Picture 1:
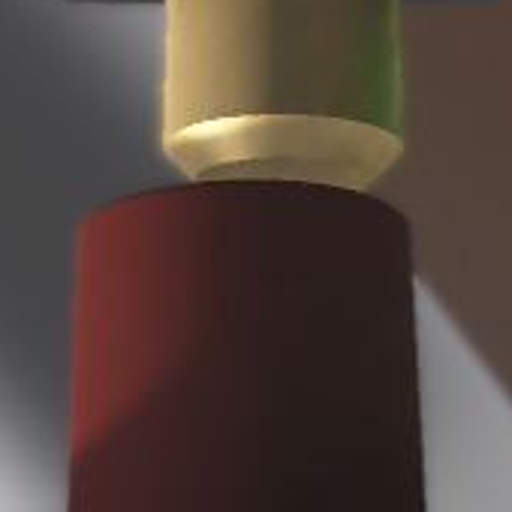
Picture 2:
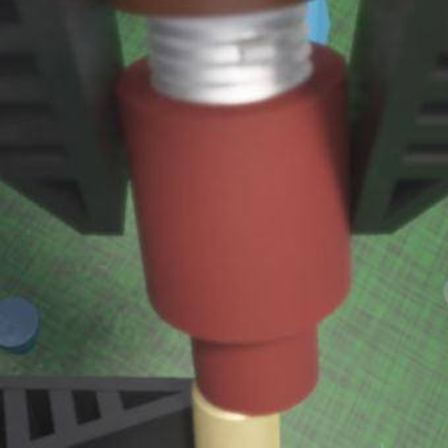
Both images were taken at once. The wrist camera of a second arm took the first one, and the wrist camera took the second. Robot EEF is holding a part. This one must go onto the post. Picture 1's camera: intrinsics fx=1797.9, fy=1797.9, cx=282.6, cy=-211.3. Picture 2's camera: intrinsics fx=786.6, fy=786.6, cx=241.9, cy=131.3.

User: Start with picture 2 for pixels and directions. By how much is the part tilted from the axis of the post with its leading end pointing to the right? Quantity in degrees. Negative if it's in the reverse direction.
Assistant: 3
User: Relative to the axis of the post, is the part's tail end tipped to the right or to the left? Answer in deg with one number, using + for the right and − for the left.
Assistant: -3
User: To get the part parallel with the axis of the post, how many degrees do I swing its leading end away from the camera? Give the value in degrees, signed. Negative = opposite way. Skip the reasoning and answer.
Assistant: 0
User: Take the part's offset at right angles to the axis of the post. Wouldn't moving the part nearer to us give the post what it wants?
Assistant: No
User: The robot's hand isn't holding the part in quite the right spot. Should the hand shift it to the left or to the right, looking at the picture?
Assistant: It should shift it to the left.
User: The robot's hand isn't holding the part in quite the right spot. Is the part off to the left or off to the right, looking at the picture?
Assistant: It's off to the right.
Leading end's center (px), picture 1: [244, 229]
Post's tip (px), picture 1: [283, 181]
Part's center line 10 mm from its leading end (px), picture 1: [246, 449]
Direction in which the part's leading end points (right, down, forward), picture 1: [-0.02, -0.87, 0.50]
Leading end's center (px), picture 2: [257, 372]
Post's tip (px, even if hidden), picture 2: [235, 377]
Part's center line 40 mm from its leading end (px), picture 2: [231, 79]
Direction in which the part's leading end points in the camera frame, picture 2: [0.08, 0.91, 0.41]
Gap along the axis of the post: 1.7 mm
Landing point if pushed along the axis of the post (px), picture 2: [257, 382]
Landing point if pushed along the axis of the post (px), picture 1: [245, 194]
